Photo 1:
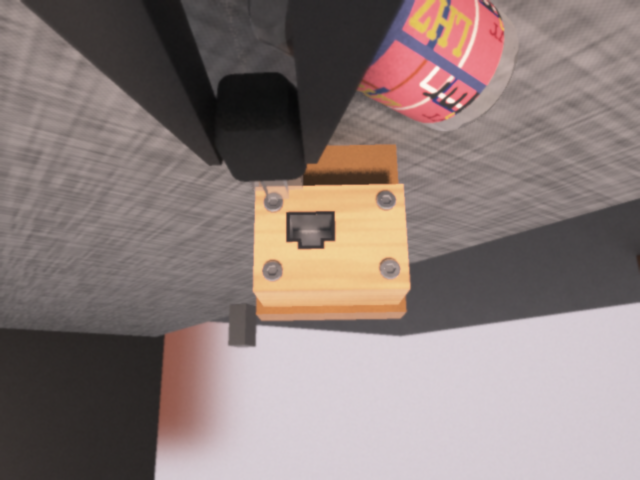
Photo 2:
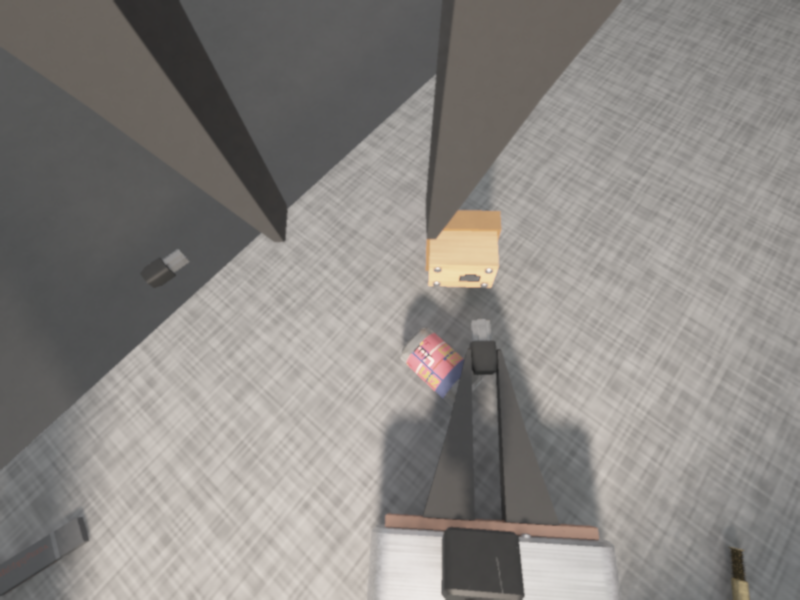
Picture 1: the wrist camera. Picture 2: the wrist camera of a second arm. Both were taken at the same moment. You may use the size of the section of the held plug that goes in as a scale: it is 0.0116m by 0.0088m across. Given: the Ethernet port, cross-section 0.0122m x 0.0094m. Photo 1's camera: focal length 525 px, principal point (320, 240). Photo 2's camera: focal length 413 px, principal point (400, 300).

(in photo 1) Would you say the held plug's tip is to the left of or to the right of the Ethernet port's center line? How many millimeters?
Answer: left, 6.2 mm
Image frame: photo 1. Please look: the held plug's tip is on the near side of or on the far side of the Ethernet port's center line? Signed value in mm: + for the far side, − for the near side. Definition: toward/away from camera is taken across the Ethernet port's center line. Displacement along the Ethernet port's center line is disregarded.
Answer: 3.2
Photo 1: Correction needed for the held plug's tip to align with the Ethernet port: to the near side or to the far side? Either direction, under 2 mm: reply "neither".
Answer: near side
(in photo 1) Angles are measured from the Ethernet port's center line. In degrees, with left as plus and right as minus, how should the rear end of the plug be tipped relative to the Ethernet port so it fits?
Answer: -2.8°
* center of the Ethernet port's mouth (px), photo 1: (310, 226)
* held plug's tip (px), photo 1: (278, 177)
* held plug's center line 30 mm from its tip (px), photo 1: (256, 112)
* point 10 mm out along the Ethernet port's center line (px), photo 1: (309, 215)
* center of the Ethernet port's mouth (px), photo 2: (469, 278)
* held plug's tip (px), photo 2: (480, 321)
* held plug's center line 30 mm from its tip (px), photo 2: (483, 366)
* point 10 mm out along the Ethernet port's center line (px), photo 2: (469, 291)
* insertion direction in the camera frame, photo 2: [0.05, -0.91, 0.40]
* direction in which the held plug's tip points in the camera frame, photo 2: [0.00, -0.91, 0.41]
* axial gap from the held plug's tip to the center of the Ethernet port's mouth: 30.5 mm
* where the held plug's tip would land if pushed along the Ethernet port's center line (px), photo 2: (478, 280)
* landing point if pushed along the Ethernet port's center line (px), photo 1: (288, 219)
